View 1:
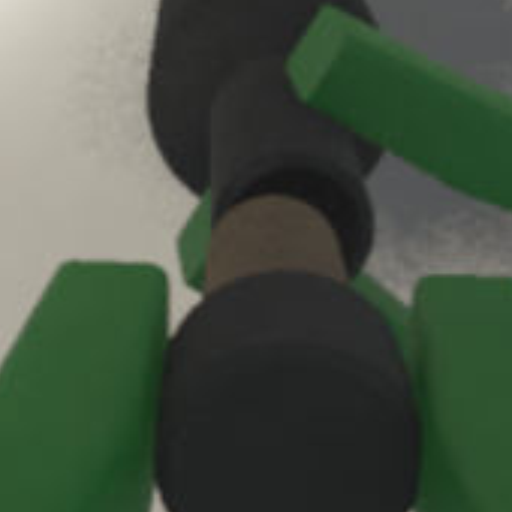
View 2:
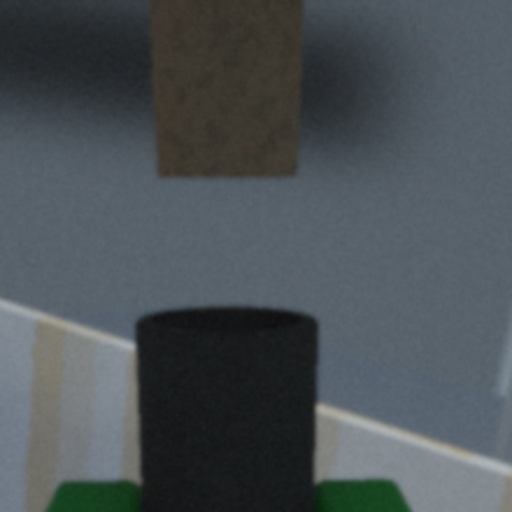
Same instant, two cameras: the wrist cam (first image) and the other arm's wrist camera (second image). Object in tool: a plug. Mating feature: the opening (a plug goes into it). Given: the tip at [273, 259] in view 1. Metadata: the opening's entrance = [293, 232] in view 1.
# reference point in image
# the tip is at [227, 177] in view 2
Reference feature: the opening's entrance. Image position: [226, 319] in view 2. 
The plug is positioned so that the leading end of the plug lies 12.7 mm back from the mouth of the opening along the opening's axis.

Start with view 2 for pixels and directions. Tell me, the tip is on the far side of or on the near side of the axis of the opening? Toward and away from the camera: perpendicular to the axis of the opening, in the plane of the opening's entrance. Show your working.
View 2: tip at [227, 177], opening at [226, 319]
View 1: tip at [273, 259], opening at [293, 232]
Let g be the gap along the axis, d the offset away from view 2's camera, and s the offset to the right in view 2
s ≈ 0.1 mm
In view 2 it looks 13.1 mm out along the axis: 0.99 g + 0.16 d = 13.1
In view 1 it looks -2.5 mm across the axis (right is positive): -0.75 d + 0.66 s = -2.5
Solving: g = 12.7 mm, d = 3.4 mm
Answer: far side
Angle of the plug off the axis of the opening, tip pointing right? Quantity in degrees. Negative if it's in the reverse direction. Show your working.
Tip at [227, 177]
10 mm back along its center line: [226, 60]
If it were straight, that would be at [226, 60]
The difference has a component of 0.2 px left
At about 10.98 px/mm, that's 0.2 / 10.98 = 0.0 mm
Its rear end leans asin(0.0 / 10) = 0° that way
Answer: 0
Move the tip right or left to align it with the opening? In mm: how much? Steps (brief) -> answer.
Tip at [227, 177], opening at [226, 319]
Gap along the axis ≈ 12.7 mm
Pushed straight in, it lands at [228, 313]
Its miss has a component of 1.1 px right
Scale that way ≈ 10.26 px/mm
Offset = 1.1 / 10.26 = 0.1 mm
Answer: 0.1 mm left
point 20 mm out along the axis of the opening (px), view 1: [306, 306]
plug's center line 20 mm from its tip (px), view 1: [280, 345]
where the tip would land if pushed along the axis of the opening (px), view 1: [267, 215]
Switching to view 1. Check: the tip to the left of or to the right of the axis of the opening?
left
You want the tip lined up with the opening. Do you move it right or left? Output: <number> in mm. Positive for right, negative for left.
2.5
